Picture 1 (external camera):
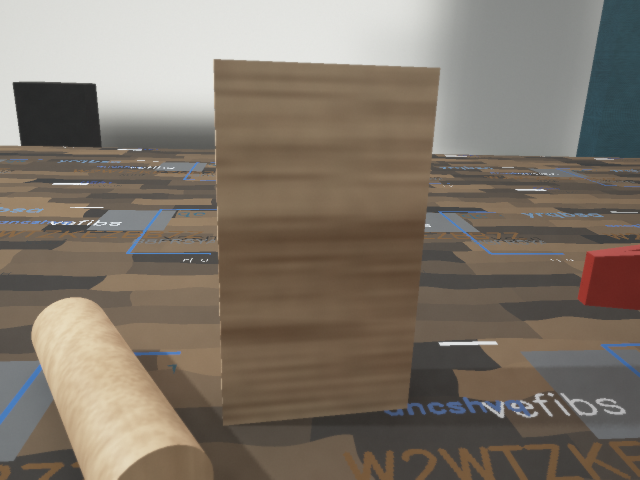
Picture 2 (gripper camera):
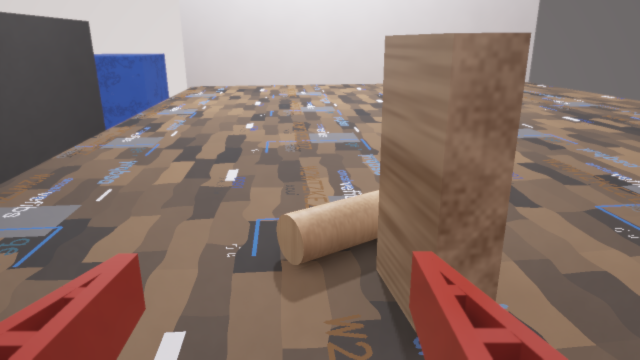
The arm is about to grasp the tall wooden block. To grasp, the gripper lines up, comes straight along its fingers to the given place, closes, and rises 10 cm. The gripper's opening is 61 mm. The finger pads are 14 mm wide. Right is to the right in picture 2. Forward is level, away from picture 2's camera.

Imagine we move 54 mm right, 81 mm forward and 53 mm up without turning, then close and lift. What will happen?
It's held firmly, and lifts cleanly.

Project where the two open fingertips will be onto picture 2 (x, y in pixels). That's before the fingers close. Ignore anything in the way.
(356, 38) and (522, 37)

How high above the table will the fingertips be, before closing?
106 mm
